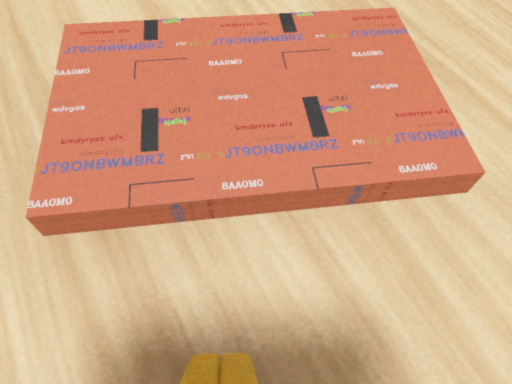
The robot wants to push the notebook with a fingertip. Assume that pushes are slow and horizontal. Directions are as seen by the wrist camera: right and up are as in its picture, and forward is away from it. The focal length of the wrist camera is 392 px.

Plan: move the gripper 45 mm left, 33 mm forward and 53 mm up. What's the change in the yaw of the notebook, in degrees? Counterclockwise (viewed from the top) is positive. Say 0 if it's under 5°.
-17

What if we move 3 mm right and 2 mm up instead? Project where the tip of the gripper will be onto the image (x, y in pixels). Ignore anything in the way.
[232, 352]
